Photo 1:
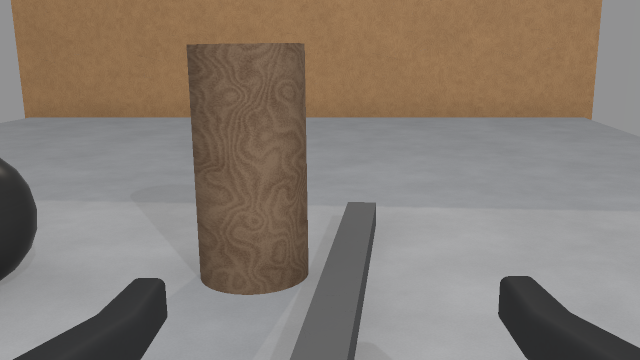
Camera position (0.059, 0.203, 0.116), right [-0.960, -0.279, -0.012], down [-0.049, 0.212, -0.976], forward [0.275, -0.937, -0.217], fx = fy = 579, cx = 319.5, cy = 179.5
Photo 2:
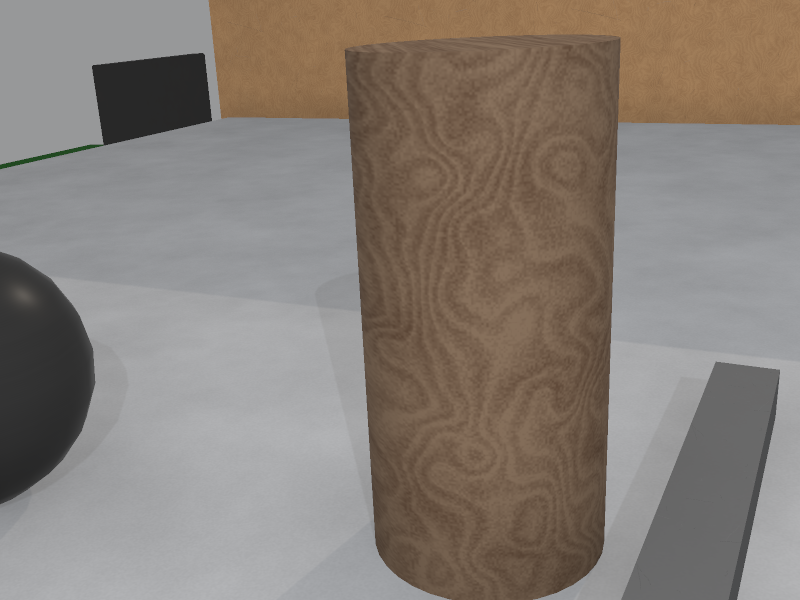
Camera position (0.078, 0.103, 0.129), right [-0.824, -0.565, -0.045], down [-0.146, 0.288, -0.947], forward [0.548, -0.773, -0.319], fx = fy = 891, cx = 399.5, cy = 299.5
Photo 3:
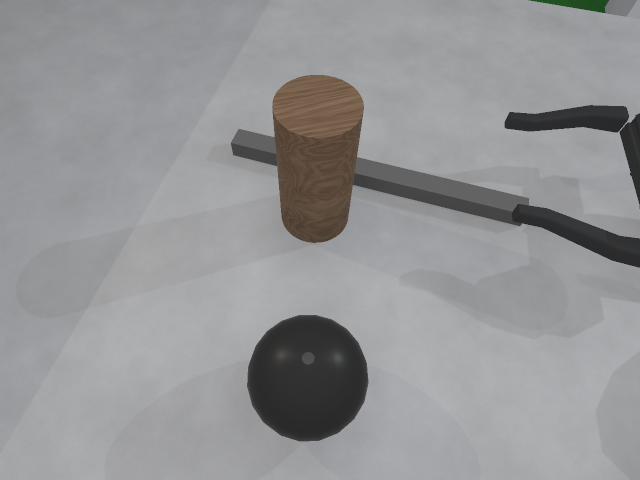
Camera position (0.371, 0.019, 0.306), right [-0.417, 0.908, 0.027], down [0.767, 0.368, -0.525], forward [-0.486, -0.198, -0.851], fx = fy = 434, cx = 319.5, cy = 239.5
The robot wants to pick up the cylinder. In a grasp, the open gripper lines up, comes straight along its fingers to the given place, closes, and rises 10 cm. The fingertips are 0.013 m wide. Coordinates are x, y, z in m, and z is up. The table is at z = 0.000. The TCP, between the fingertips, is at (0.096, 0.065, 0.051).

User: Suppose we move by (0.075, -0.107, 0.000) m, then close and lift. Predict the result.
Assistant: A finger catches its edge, and pushes it aside.

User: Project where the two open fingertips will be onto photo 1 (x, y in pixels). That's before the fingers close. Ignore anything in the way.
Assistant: (146, 192) and (331, 191)

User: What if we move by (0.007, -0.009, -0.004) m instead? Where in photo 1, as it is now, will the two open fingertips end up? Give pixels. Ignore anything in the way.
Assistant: (162, 297) and (471, 295)

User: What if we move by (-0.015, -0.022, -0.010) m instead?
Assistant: (252, 307) and (549, 305)
